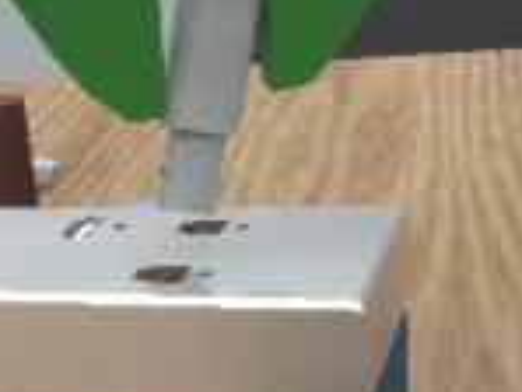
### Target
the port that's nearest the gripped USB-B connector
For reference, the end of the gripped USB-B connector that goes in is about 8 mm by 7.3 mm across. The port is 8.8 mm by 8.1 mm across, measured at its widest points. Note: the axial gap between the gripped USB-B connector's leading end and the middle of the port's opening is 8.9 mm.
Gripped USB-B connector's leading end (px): (183, 211)
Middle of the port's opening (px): (160, 274)
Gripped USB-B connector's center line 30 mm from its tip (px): (216, 11)
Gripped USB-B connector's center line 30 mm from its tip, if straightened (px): (175, 11)
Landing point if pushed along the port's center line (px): (185, 267)
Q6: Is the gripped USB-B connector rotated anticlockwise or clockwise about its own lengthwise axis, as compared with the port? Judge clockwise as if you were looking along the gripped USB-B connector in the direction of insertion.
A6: Anticlockwise
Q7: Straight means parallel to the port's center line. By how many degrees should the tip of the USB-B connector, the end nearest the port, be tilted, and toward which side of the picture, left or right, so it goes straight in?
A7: 11.7° to the right
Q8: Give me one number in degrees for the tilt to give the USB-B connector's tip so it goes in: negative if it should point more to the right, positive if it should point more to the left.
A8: -11.7°
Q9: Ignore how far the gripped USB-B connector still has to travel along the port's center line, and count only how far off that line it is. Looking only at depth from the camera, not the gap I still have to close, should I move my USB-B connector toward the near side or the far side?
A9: Toward the near side.
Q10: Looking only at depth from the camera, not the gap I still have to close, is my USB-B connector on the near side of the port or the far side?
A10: It's on the far side.
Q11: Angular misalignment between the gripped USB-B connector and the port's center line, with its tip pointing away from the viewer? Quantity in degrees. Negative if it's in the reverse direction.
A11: -12.5
